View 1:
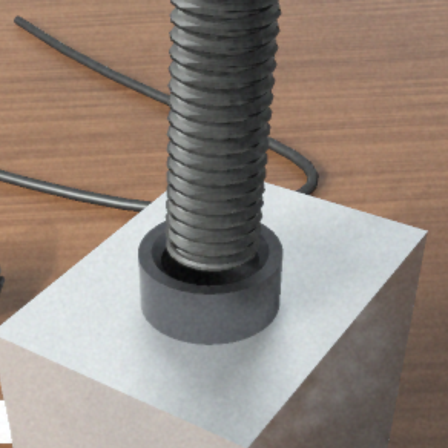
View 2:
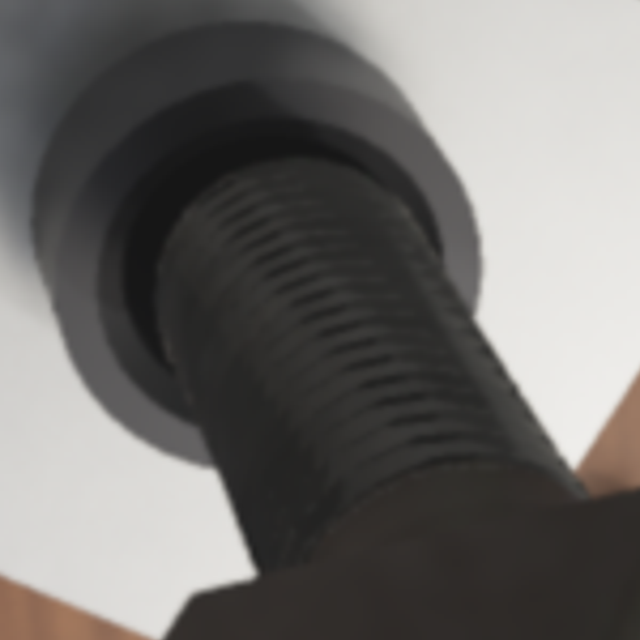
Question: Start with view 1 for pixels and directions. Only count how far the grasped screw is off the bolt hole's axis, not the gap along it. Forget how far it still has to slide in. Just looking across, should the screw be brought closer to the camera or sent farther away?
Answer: farther away
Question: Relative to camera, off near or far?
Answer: Near
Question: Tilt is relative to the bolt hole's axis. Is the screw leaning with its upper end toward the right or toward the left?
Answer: Its upper end is leaning toward the right.
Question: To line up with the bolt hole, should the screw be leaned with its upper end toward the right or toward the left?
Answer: Its upper end should be leaned toward the left.
